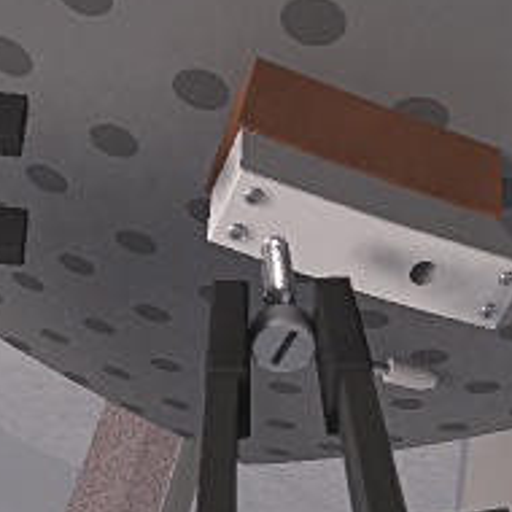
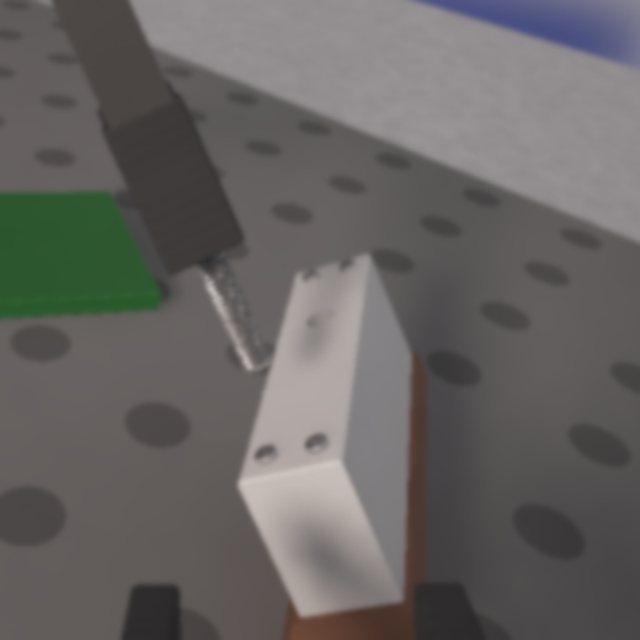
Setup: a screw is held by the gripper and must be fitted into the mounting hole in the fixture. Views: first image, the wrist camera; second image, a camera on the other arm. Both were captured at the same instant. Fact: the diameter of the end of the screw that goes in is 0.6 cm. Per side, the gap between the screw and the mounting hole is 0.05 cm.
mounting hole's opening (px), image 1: (423, 273)
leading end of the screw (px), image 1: (275, 247)
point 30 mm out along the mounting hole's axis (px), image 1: (454, 338)
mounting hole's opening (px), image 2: (320, 318)
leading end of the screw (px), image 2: (257, 362)
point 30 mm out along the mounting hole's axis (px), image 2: (271, 205)
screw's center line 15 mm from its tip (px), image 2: (226, 294)
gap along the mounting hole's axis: 16 mm
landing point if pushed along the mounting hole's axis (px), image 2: (289, 432)
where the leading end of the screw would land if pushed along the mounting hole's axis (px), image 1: (273, 217)

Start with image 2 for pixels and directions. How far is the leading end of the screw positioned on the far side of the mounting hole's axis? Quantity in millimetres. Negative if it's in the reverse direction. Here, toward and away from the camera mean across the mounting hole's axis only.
-38

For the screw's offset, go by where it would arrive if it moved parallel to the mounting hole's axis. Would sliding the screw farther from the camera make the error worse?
No

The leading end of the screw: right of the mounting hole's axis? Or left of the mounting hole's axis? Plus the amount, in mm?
16 mm left

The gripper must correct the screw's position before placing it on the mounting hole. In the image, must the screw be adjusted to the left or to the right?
To the right
